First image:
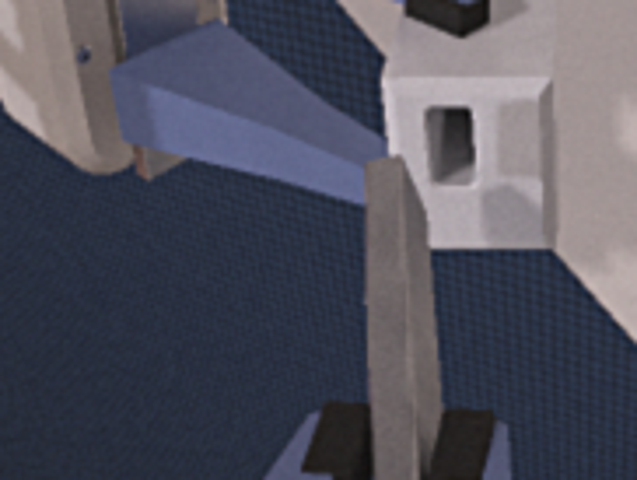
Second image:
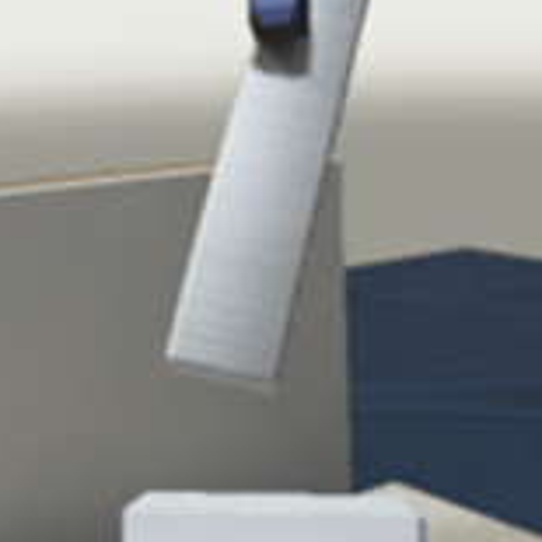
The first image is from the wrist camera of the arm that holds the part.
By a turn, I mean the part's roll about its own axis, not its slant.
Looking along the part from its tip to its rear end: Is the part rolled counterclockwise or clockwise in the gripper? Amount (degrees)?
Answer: 11 deg clockwise
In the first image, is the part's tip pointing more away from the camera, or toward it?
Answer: Away
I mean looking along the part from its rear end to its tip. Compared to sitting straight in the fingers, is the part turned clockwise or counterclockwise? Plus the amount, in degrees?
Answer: 11 deg counterclockwise
